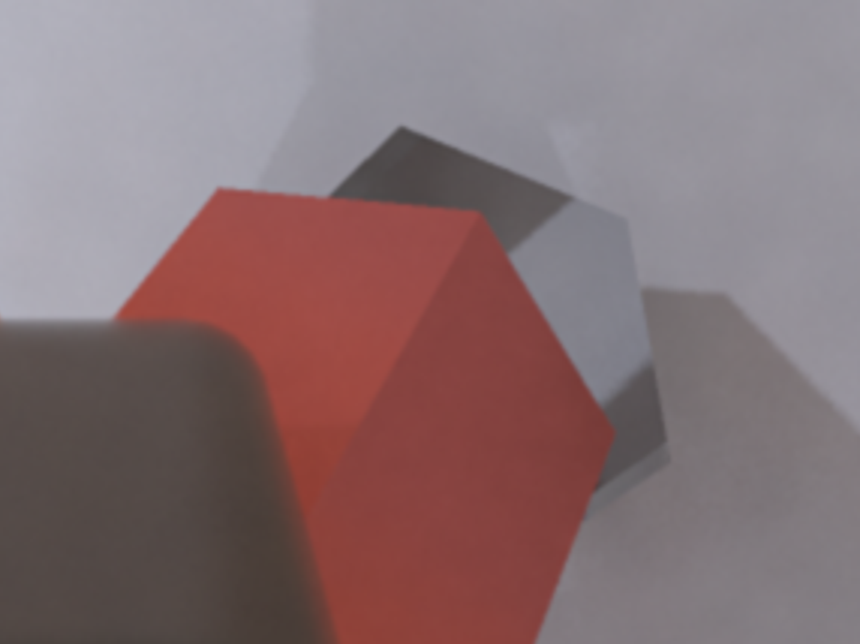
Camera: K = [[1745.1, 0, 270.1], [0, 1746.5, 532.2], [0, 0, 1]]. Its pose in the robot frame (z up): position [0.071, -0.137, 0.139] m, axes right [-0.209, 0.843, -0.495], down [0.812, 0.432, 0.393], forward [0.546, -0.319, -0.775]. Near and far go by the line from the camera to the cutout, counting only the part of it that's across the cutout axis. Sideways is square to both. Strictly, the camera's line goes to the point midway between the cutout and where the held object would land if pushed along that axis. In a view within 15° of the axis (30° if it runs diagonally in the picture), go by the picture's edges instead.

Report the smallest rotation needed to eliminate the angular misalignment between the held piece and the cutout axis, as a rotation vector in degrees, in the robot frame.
[11, -10, 0]
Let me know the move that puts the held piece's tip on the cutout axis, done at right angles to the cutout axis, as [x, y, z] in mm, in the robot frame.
[1.3, 1.9, 0.0]
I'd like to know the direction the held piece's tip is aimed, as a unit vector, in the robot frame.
[-0.18, -0.19, -0.97]
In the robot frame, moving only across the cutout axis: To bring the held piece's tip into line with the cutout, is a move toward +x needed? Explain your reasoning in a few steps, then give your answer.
Move toward the bottom of the picture ≈ 2.3 mm, along [0.54, 0.84, 0.00]
Move away from the viewer ≈ 0.1 mm, along [0.84, -0.54, 0.00]
x: 2.3 × 0.54 + 0.1 × 0.84 = 1.3 mm
Final answer: Yes
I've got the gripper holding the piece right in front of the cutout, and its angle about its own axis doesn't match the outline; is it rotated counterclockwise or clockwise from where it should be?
It's rotated 14° counterclockwise from where it should be.
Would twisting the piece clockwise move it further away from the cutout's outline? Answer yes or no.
No
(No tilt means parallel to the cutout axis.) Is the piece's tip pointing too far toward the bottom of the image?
No
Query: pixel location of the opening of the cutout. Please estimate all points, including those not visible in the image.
[452, 362]
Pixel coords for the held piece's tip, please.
[366, 389]
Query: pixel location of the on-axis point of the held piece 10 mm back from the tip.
[322, 465]
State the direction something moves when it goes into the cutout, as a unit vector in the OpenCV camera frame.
[0.49, -0.39, 0.77]
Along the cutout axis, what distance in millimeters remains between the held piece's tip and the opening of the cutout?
12.6 mm
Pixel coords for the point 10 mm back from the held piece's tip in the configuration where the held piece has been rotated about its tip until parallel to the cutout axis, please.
[303, 435]
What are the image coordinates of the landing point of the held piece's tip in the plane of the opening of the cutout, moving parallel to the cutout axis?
[435, 338]
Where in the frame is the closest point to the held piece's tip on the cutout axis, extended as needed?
[384, 414]
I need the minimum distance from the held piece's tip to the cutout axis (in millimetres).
2.3
